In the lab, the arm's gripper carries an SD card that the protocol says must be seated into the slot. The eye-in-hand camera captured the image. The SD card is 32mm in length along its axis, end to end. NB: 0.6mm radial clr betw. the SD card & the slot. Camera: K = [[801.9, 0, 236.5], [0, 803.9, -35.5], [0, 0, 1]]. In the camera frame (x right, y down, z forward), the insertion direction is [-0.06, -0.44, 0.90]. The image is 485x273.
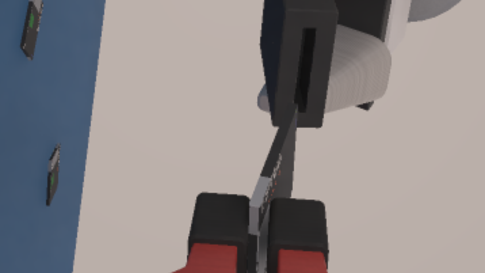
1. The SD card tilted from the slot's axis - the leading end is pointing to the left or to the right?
Right
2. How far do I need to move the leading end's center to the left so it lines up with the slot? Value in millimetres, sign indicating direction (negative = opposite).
-7
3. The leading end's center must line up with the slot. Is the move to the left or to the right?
Right
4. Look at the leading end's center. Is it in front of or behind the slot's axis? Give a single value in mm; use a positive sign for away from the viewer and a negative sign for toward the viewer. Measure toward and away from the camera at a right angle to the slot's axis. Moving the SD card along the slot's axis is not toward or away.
-2
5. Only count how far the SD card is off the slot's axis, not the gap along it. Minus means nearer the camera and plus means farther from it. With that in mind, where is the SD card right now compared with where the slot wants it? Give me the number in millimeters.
-2 mm
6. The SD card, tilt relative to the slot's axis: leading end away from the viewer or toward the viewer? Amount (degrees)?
5° away
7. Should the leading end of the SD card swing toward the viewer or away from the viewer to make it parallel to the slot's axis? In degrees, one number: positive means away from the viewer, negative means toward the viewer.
-5
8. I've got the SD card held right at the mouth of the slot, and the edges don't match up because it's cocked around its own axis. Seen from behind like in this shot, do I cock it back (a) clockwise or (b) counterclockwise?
a
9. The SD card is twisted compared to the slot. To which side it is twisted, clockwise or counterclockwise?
Counterclockwise
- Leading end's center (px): [290, 148]
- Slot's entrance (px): [304, 71]
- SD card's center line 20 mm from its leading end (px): [268, 211]
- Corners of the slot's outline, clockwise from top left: [303, 28], [316, 28], [305, 112], [292, 112]
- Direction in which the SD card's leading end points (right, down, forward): [0.28, -0.41, 0.87]
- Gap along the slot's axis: 30 mm
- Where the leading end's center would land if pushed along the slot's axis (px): [276, 71]
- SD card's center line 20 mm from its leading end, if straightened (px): [302, 215]
